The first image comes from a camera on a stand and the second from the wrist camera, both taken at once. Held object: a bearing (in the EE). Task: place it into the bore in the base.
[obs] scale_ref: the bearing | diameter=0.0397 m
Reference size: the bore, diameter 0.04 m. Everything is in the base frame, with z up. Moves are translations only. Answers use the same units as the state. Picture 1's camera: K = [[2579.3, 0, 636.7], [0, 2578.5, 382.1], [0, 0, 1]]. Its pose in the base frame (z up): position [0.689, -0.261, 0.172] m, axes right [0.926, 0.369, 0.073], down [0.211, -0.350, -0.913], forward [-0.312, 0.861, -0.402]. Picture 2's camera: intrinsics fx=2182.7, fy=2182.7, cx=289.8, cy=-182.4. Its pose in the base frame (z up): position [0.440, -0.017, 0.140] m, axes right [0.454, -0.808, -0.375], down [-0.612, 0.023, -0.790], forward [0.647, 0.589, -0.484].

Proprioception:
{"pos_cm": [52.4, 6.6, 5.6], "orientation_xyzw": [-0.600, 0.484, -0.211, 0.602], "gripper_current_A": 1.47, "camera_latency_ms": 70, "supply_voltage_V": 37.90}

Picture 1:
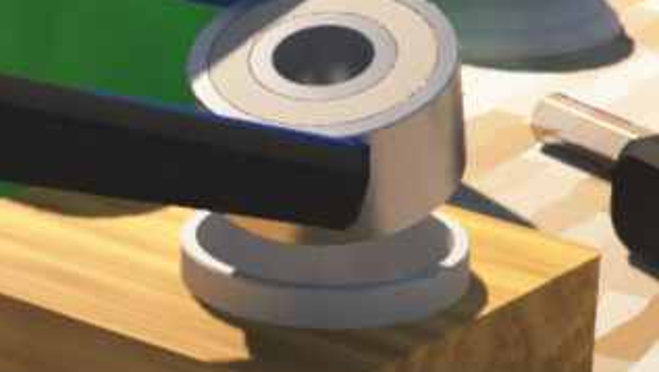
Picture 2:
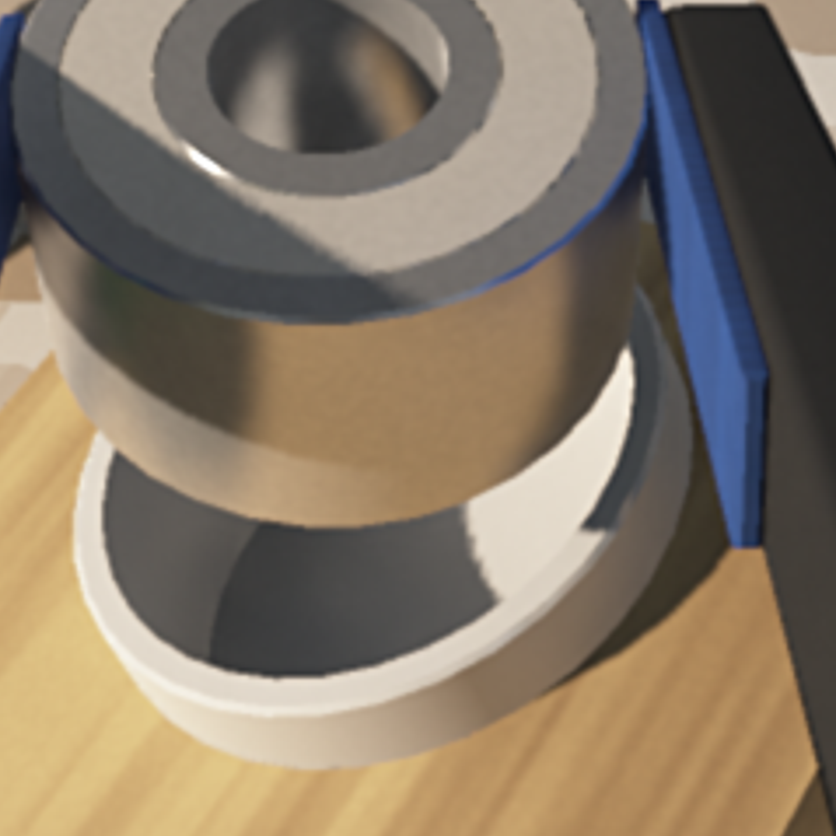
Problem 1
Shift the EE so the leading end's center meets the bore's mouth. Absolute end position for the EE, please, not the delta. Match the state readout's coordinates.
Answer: [52.1, 6.9, 4.2]
